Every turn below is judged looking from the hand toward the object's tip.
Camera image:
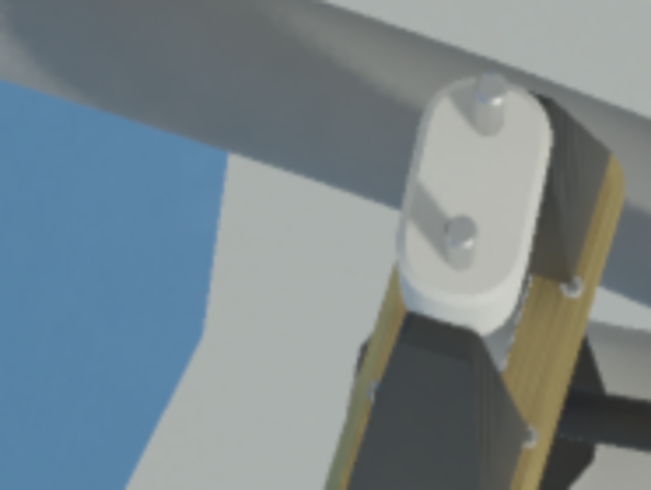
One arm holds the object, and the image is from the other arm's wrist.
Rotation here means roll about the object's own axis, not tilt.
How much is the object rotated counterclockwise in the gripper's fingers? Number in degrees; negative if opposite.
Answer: -5
